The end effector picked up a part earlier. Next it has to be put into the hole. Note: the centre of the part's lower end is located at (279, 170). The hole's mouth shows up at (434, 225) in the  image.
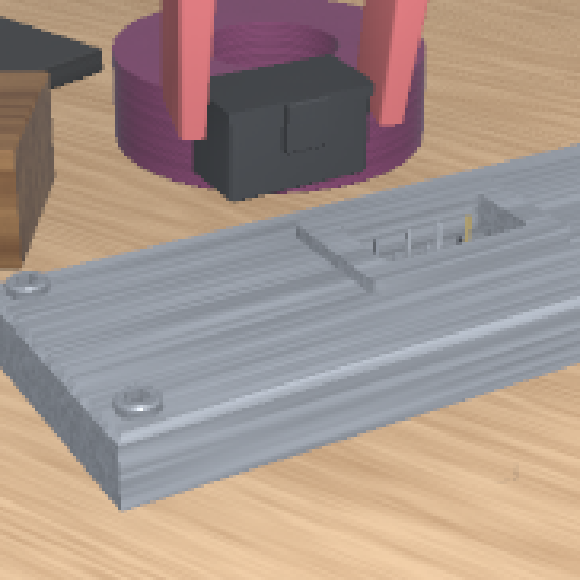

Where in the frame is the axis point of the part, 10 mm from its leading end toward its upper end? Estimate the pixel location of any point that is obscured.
(281, 117)

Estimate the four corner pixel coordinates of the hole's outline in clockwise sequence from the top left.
(337, 226), (476, 192), (529, 224), (387, 262)

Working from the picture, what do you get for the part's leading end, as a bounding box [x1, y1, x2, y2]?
[189, 140, 368, 204]

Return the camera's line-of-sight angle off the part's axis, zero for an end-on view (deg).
65

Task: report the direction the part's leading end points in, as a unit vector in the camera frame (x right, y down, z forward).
[-0.05, 0.90, 0.44]

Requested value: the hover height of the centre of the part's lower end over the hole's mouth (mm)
0.5

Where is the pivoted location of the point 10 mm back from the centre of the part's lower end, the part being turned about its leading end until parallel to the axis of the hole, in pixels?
(279, 116)

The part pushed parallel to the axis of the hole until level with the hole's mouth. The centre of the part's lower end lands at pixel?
(279, 173)

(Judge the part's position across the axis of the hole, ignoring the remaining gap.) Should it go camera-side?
Yes.

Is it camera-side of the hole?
No.

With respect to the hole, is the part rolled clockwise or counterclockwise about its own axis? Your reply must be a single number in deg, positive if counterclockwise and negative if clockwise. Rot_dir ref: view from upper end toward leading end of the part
1

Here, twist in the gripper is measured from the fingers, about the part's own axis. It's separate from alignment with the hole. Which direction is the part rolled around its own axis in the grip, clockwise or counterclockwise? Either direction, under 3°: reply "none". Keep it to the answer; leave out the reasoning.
counterclockwise

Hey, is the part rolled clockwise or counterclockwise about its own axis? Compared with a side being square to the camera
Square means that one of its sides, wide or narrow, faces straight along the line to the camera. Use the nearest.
counterclockwise

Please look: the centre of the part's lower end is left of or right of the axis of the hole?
left

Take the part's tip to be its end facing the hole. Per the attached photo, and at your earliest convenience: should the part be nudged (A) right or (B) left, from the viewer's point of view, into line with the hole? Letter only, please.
A

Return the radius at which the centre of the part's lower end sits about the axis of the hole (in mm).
32.3

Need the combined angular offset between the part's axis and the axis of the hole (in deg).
3
